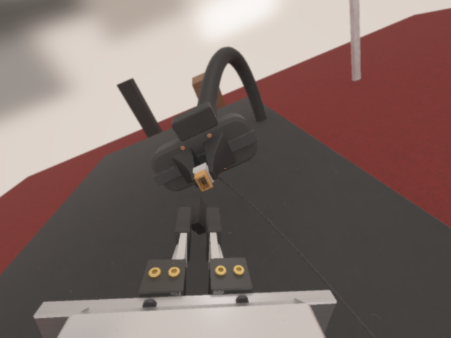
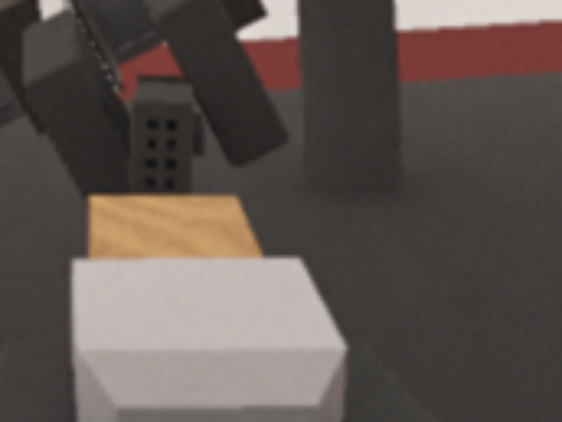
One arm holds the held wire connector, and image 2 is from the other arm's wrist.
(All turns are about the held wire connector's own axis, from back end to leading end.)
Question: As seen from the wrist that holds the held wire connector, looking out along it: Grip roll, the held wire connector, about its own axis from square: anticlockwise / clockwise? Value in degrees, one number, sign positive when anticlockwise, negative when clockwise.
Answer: 30
